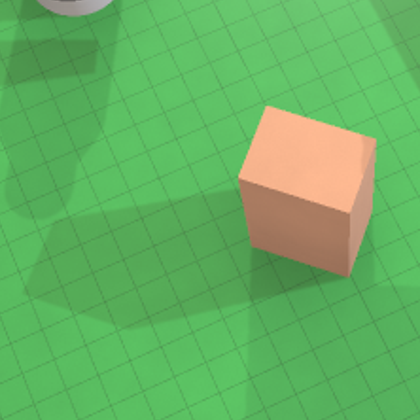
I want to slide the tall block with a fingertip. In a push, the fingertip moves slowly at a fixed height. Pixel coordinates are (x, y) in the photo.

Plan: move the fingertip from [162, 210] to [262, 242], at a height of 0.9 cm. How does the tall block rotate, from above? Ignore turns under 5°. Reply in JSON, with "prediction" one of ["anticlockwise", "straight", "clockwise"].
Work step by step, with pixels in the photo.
In the photo, it goes mostly right.
The center of mass is at [309, 196]. Projected to the push's height, it's at [311, 222].
The push's line passes below the center of mass.
Pushing right, below the center of mass, turns it counterclockwise.
Answer: {"prediction": "anticlockwise"}
